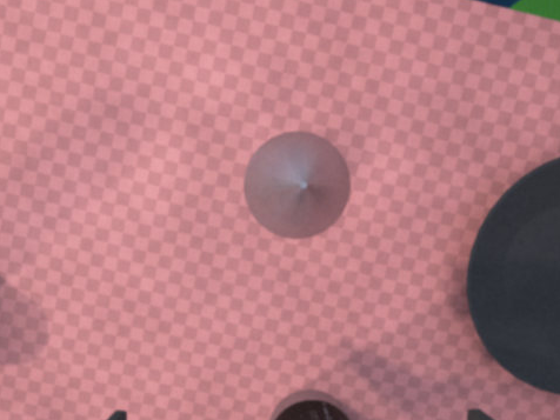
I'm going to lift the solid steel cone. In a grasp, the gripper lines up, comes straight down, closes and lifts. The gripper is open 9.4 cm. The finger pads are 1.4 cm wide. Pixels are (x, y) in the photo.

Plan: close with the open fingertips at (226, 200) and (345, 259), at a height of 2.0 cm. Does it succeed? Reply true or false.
false
